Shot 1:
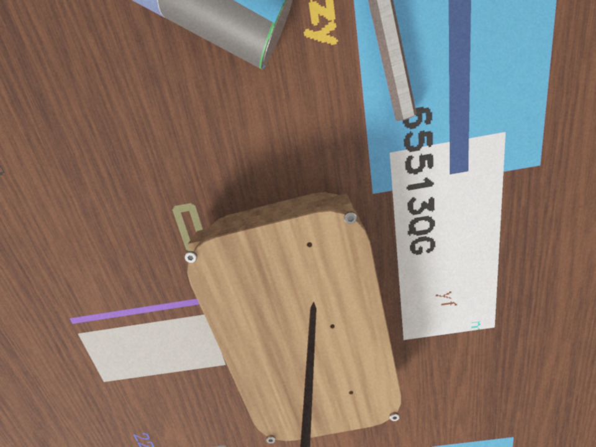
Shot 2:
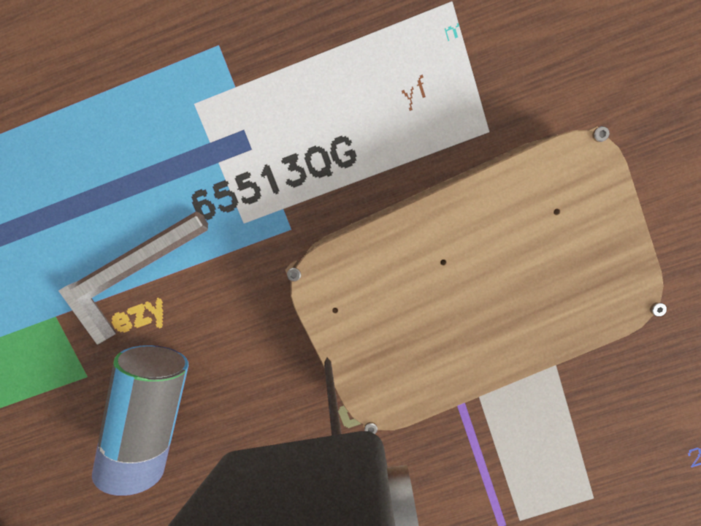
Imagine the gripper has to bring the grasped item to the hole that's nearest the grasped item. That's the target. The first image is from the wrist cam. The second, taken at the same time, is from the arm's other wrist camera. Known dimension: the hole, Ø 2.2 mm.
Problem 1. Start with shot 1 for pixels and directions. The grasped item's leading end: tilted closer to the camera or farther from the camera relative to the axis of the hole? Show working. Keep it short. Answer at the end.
Leading end at (313, 301)
30 mm back along its center line: (307, 403)
If it were straight, that would be at (320, 393)
The difference has a component of 10.8 px farther from the camera
At about 3.67 px/mm, that's 10.8 / 3.67 = 2.9 mm
Its back end leans asin(2.9 / 30) = 6° that way, so its leading end points closer to the camera
So: closer
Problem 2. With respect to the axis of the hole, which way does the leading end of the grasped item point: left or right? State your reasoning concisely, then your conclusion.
Leading end at (313, 301)
30 mm back along its center line: (307, 403)
If it were straight, that would be at (320, 393)
The difference has a component of 13.7 px left
At about 5.05 px/mm, that's 13.7 / 5.05 = 2.7 mm
Its back end leans asin(2.7 / 30) = 5° that way, so its leading end points right
So: right
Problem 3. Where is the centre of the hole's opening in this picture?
(309, 244)
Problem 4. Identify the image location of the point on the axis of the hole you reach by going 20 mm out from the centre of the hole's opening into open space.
(311, 270)
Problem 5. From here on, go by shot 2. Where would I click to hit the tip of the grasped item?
(327, 357)
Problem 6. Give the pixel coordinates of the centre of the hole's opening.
(334, 310)
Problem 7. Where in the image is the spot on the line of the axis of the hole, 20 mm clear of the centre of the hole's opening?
(332, 331)
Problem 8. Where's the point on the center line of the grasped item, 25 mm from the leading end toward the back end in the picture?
(334, 421)
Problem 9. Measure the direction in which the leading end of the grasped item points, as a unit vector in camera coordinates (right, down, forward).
[-0.12, -0.24, 0.96]
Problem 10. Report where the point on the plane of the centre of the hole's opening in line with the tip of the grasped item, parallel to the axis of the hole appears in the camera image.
(333, 311)
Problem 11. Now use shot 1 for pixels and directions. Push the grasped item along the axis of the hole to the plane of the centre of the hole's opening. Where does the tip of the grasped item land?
(309, 243)
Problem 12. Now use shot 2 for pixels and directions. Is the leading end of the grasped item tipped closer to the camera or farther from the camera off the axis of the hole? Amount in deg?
closer, 3 degrees
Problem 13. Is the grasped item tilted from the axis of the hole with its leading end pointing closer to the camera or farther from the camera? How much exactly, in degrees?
closer, 3 degrees
